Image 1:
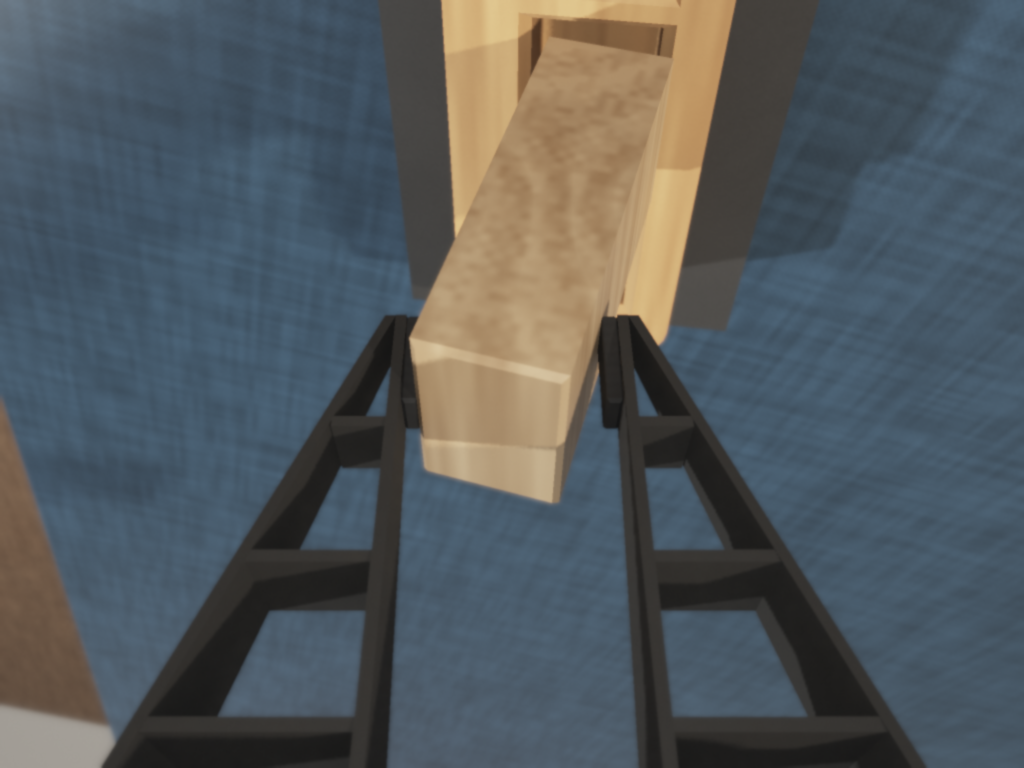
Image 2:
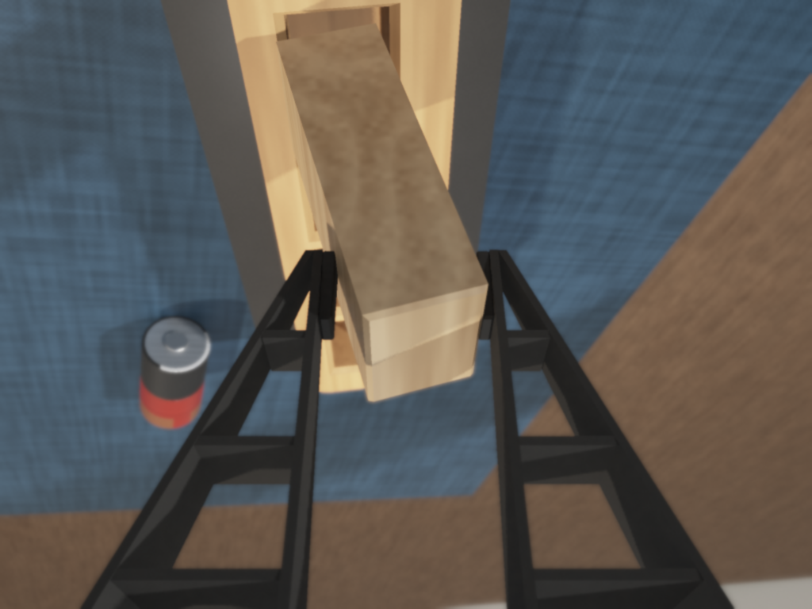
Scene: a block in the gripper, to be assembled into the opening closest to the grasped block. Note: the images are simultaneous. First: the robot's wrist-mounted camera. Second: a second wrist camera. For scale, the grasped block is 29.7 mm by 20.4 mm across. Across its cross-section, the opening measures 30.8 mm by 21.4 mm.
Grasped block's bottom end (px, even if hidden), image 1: [604, 120]
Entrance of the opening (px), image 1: [590, 107]
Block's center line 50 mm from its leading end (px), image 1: [524, 333]
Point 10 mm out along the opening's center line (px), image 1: [585, 145]
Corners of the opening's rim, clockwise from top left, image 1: [530, 24], [663, 35], [642, 179], [527, 169]
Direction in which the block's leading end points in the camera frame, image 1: [0.28, -0.76, 0.58]
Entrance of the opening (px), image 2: [342, 77]
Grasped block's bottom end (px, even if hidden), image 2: [330, 87]
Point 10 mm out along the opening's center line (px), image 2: [346, 109]
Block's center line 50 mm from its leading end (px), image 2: [395, 270]
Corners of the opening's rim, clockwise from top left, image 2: [284, 20], [390, 12], [392, 125], [300, 134]
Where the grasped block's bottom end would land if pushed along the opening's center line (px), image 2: [329, 78]
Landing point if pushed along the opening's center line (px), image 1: [605, 109]
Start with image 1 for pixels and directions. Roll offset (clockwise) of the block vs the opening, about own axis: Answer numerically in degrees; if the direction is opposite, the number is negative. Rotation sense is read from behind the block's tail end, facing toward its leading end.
0
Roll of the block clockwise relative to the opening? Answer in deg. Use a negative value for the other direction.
0
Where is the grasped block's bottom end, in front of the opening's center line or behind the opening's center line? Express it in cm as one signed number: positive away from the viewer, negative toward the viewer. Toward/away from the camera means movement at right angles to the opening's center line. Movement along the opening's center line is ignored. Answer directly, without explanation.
0.0
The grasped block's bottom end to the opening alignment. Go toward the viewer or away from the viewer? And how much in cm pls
0.0 cm
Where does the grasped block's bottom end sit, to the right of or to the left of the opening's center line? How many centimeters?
Right, 0.3 cm
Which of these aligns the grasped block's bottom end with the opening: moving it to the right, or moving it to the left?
Left
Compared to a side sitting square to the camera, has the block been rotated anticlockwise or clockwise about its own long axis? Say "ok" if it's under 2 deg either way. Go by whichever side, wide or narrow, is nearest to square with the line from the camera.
Anticlockwise
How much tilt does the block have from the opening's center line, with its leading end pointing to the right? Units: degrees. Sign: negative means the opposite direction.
9
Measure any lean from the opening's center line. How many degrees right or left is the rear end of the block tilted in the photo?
9° left.
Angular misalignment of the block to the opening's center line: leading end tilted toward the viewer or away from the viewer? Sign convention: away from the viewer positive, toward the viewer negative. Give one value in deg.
1
